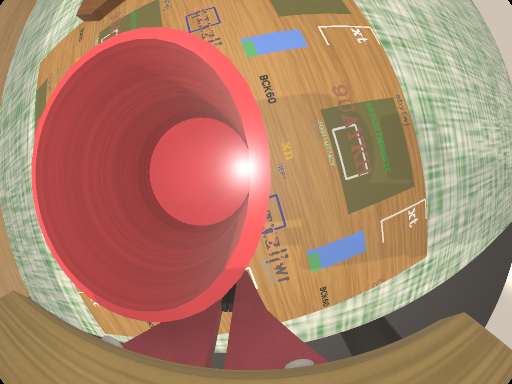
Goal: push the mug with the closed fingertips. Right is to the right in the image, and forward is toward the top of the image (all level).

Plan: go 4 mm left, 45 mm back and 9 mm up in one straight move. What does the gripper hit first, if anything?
Nothing
